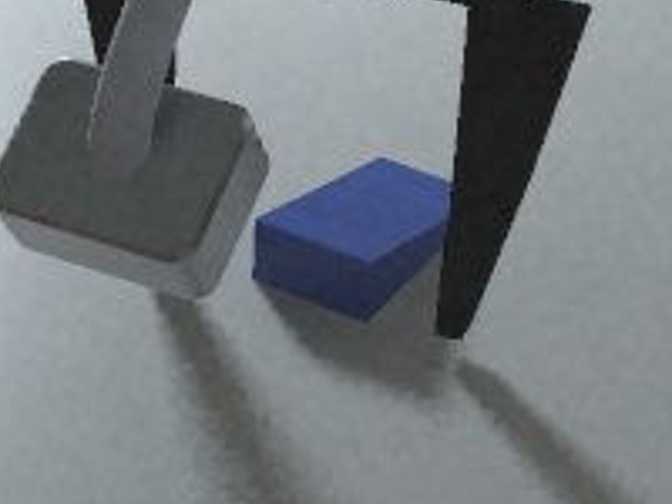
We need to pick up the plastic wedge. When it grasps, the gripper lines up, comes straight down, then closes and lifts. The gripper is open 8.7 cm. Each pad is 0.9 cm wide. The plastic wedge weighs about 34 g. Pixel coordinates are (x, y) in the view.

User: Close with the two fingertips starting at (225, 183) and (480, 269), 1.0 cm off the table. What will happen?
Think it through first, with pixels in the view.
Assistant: Way in: clear.
The fingers overlap it by 0.6 cm from their tips.
Width at the pads: 3.9 cm
Once gripped, the pads press on it head-on.
Weight: about 34 g
Center of mass: (359, 234), 0.1 cm horizontally from the middle of where it's gripped
The pads can hold that.
Answer: It's held firmly, and lifts cleanly.
